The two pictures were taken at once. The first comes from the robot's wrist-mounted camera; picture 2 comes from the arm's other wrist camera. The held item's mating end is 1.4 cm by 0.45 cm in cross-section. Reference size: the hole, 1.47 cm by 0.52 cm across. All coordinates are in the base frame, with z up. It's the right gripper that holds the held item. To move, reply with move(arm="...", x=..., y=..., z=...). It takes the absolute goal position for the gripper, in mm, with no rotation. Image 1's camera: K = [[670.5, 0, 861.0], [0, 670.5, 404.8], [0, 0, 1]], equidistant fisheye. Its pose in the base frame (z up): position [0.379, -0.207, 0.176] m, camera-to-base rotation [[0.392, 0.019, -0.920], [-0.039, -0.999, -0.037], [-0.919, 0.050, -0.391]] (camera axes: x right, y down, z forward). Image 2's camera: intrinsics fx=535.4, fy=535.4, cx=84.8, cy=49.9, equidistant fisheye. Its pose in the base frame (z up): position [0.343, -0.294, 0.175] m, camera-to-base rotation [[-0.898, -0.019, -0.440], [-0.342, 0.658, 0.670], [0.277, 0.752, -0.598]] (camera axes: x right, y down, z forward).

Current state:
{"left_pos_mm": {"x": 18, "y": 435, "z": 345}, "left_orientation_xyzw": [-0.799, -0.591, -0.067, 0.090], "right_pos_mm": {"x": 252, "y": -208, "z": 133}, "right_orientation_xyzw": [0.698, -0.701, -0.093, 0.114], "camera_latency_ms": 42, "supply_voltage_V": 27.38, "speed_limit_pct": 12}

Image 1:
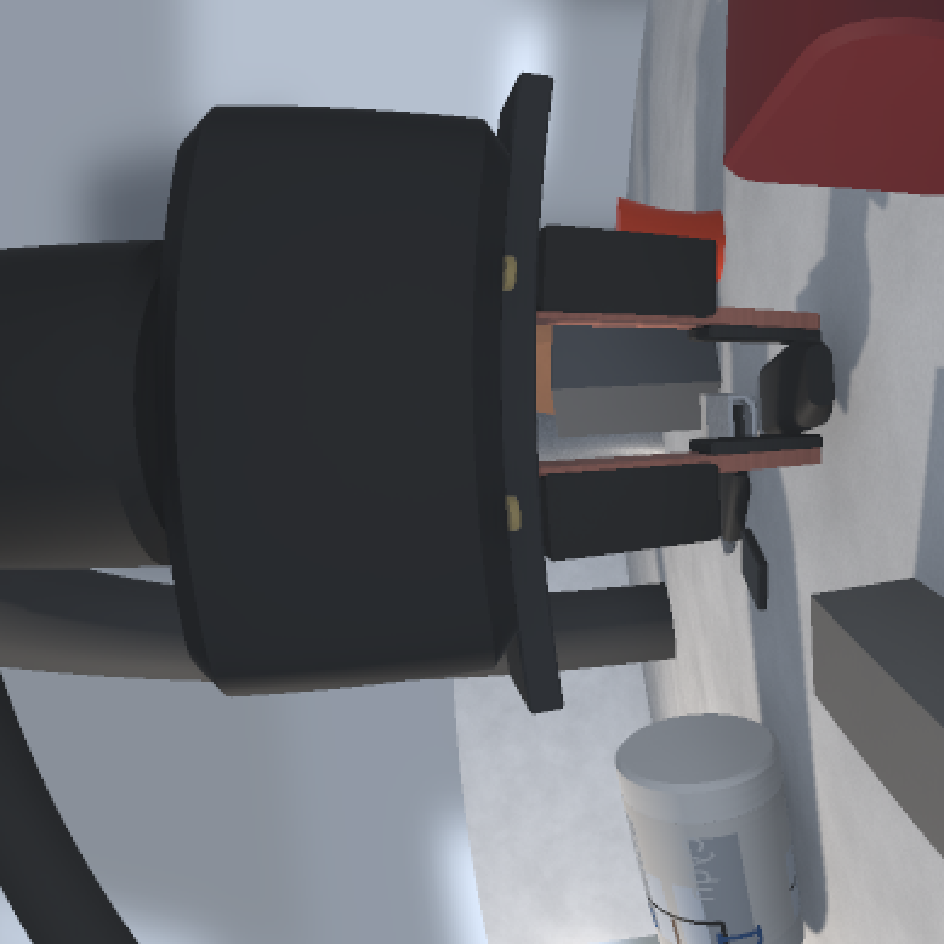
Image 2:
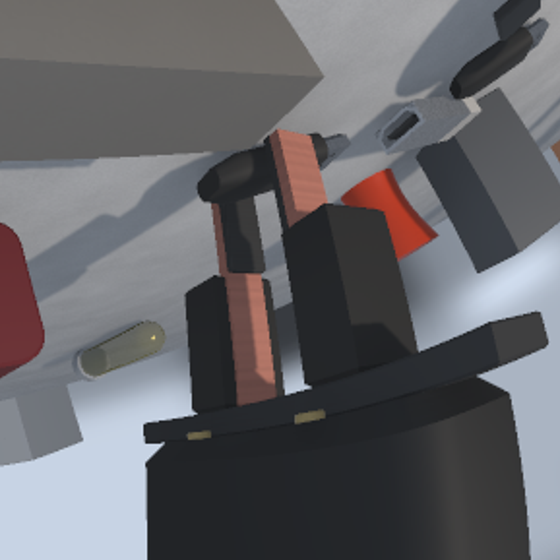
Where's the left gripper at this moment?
{"x": 18, "y": 435, "z": 345}
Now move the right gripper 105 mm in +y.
move(arm="right", x=252, y=-103, z=133)
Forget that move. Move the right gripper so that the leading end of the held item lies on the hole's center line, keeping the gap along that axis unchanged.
move(arm="right", x=252, y=-214, z=133)
